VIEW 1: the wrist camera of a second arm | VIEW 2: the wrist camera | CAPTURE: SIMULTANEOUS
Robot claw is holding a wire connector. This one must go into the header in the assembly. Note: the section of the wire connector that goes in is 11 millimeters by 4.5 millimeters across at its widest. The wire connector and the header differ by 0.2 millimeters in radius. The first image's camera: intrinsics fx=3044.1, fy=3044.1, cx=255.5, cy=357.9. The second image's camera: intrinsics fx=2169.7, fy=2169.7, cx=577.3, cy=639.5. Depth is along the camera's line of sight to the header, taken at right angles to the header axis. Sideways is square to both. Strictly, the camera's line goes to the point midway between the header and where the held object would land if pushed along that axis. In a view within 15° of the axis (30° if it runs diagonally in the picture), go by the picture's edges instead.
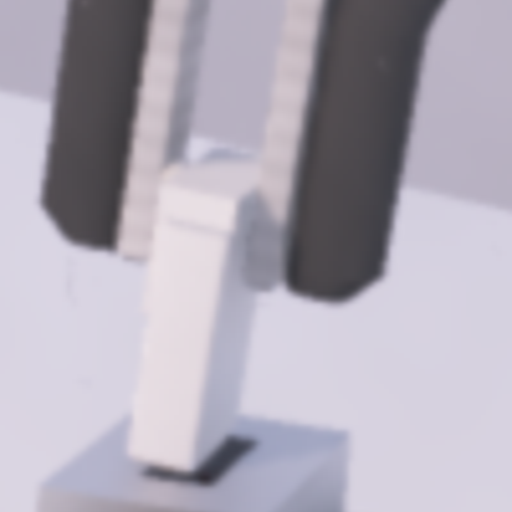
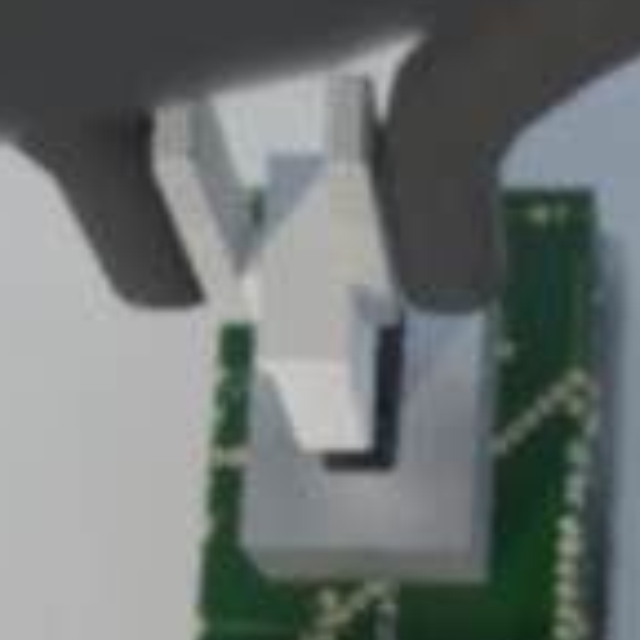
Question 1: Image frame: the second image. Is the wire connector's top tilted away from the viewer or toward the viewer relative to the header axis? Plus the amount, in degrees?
Toward, 3°

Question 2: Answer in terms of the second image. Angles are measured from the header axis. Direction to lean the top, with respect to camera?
Away from the camera.

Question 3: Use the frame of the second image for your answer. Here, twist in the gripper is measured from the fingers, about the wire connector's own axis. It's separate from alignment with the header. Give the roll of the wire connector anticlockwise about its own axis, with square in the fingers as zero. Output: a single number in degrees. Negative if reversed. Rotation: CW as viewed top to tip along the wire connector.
0

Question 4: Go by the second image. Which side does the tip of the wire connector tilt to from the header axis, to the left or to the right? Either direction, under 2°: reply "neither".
Left

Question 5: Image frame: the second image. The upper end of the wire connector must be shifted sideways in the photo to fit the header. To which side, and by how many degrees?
Left, 4°

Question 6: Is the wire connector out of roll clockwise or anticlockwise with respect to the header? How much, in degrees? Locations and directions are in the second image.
Anticlockwise, 1°

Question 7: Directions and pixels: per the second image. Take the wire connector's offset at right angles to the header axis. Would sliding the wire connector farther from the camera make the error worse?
Yes

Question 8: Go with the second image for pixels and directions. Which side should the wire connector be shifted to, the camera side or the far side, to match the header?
The camera side, 2 mm.
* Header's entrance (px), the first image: (201, 457)
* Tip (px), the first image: (182, 443)
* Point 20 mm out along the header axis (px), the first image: (221, 159)
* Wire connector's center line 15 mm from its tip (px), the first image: (217, 227)
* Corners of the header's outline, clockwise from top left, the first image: (137, 476), (191, 429), (262, 440), (210, 488)
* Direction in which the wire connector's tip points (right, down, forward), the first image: [-0.16, 0.94, 0.30]
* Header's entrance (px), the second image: (364, 388)
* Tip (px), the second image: (339, 369)
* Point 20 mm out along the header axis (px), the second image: (300, 265)
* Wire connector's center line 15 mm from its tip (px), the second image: (313, 280)
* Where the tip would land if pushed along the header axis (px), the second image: (340, 371)
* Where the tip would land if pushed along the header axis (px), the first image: (182, 449)

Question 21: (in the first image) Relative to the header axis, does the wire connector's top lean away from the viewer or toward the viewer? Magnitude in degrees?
Toward, 2°
